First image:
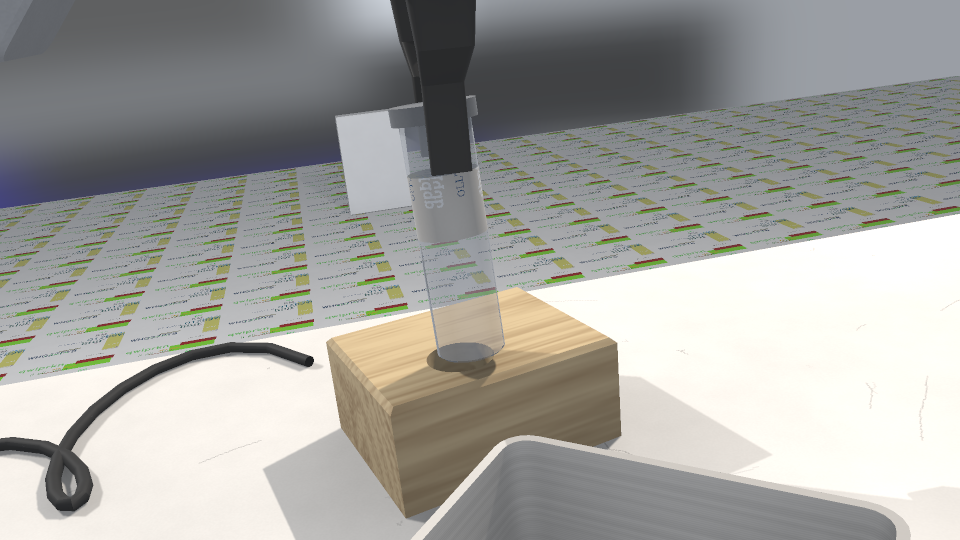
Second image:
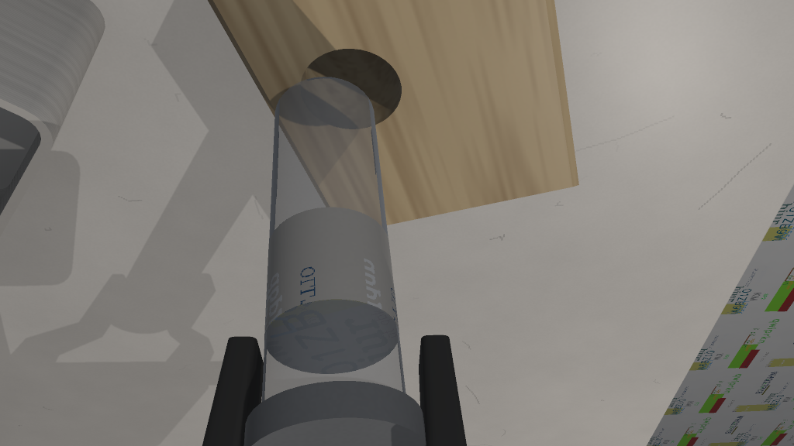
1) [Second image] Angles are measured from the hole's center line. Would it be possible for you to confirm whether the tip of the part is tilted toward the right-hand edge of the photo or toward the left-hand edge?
It is tilted toward the left-hand edge.
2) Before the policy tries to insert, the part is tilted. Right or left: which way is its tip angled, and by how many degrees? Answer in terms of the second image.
Left, 4 degrees
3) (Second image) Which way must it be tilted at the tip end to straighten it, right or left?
right
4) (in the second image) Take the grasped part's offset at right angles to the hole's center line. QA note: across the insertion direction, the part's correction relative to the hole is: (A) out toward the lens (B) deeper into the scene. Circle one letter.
A
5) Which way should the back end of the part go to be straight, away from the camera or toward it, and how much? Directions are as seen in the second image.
Away from the camera, 3 degrees.
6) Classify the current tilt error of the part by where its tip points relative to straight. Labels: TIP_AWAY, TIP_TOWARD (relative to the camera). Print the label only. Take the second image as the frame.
TIP_AWAY
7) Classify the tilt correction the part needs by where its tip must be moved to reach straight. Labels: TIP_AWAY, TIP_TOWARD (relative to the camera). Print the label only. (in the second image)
TIP_TOWARD
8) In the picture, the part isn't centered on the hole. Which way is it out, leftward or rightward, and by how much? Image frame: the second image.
Leftward, 6 mm
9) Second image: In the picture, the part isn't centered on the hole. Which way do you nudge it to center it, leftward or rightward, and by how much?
Rightward, 6 mm
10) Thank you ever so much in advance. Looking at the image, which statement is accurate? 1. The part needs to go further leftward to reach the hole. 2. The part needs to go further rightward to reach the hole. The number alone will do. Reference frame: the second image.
2
